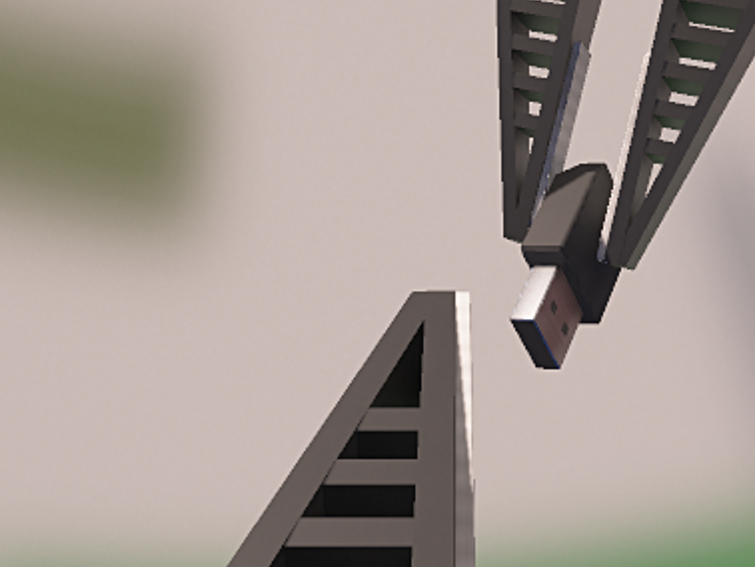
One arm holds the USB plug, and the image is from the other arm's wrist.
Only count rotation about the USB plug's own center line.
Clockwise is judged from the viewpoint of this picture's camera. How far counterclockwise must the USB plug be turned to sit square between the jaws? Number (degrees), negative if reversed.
-19
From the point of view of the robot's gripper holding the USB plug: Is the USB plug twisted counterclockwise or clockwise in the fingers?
clockwise
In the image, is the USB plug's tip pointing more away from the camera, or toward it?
toward
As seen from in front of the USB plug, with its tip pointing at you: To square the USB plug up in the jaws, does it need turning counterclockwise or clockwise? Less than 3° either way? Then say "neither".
clockwise
